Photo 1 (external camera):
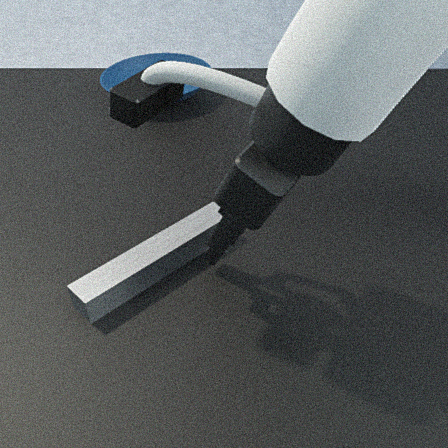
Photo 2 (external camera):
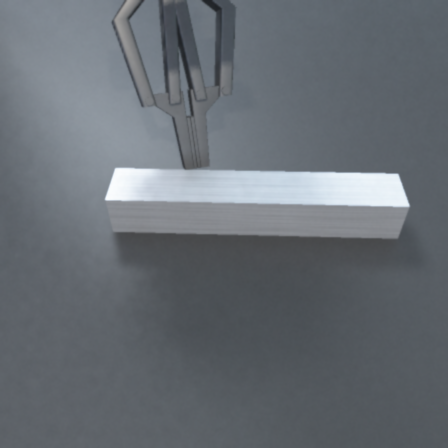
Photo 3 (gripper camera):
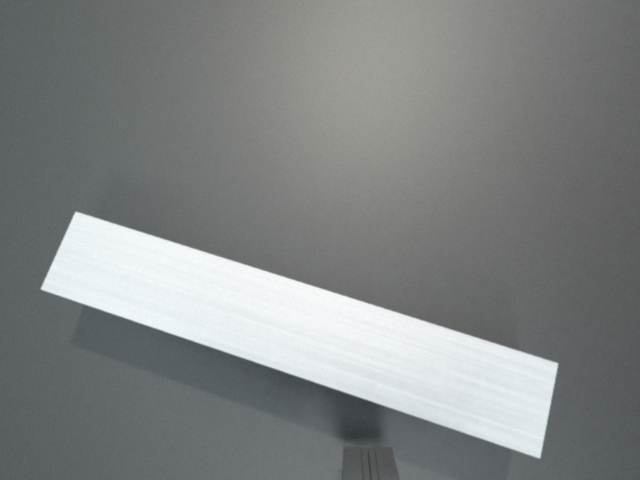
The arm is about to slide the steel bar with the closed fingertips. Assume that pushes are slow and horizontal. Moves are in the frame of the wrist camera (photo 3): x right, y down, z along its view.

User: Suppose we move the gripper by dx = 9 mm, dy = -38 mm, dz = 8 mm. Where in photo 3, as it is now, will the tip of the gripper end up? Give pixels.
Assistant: (391, 336)

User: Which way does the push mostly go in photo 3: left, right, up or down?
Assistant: up

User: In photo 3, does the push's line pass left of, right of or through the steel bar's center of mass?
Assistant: Right of it

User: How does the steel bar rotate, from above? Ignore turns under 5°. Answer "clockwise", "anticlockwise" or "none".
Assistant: anticlockwise

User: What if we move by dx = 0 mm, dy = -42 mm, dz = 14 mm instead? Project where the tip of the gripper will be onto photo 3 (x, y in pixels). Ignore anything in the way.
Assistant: (362, 320)

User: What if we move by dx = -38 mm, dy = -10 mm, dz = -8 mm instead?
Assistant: (241, 442)

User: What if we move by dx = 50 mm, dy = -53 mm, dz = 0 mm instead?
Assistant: (524, 293)
